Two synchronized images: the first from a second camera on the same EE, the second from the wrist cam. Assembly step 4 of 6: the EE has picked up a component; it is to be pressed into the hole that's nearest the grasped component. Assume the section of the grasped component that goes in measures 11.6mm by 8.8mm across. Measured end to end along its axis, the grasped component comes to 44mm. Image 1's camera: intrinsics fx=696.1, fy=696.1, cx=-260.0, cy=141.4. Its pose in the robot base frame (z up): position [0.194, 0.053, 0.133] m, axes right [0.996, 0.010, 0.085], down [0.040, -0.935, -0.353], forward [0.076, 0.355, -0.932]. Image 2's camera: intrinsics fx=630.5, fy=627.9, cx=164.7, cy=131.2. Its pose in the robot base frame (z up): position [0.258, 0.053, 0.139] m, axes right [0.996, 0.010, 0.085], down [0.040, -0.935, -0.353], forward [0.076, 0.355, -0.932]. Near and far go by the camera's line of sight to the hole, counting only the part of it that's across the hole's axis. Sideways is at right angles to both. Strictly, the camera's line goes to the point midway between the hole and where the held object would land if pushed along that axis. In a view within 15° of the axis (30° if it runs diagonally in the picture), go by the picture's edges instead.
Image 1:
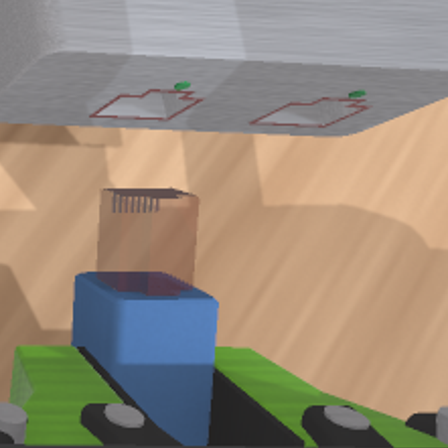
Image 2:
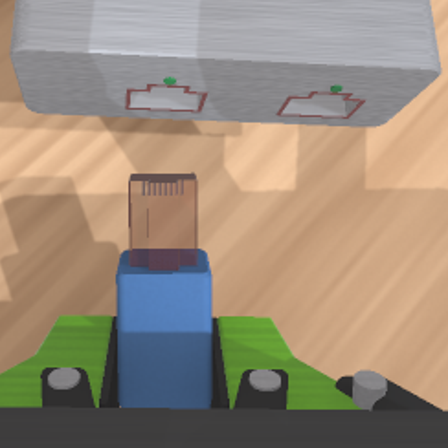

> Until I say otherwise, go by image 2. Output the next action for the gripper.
Tilt the component's back end 28 deg toward the camera, pivoting on its leading end. Turn it 5 deg clockwise, as seen from its back end. Move the component 3.1 mm toward the camera. Then slide it straight in.
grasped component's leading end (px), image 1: (148, 192)
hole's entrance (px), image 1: (145, 107)
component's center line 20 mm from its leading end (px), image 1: (140, 315)
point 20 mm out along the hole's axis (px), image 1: (171, 231)
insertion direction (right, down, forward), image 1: [0.01, -0.93, 0.35]
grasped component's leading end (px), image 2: (162, 176)
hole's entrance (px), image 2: (165, 100)
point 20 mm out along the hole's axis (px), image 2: (164, 212)
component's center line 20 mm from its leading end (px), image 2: (164, 287)
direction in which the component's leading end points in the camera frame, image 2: [-0.01, -0.99, -0.12]
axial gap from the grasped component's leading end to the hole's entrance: 13.0 mm
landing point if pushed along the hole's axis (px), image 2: (163, 107)
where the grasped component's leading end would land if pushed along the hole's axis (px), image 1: (132, 115)
